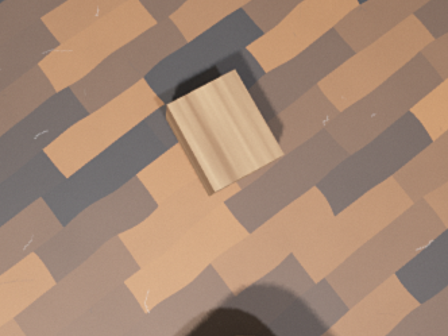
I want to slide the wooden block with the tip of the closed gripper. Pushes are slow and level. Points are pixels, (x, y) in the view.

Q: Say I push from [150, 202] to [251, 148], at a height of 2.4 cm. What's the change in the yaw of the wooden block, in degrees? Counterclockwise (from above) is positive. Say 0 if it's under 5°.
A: 53
